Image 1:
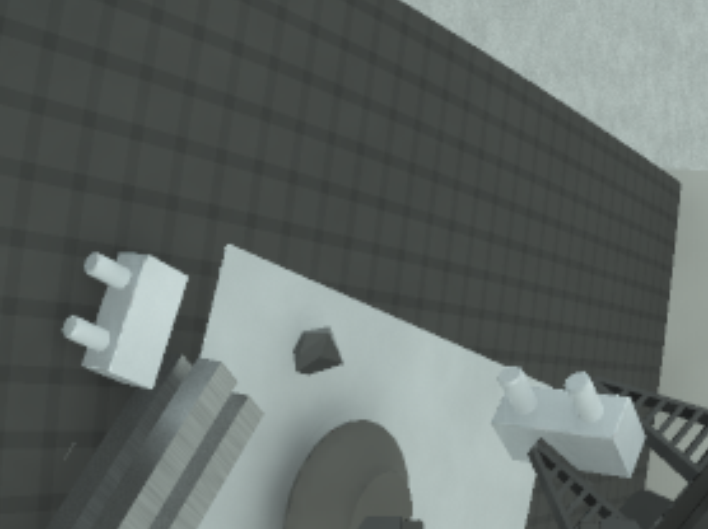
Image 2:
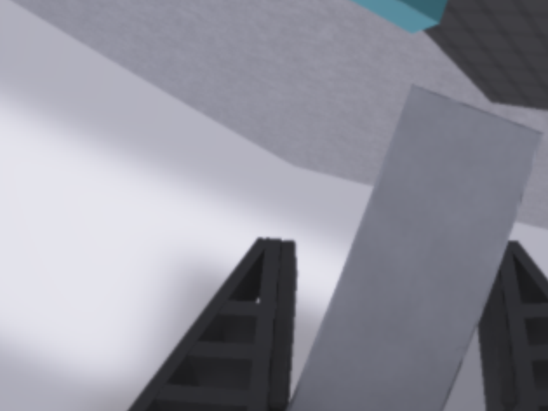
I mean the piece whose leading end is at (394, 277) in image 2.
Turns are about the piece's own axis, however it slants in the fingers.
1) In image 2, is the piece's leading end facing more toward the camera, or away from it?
away

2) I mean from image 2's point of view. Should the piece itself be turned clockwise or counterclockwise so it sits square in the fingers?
counterclockwise

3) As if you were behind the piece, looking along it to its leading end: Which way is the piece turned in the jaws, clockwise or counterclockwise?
clockwise

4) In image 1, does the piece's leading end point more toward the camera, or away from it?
toward
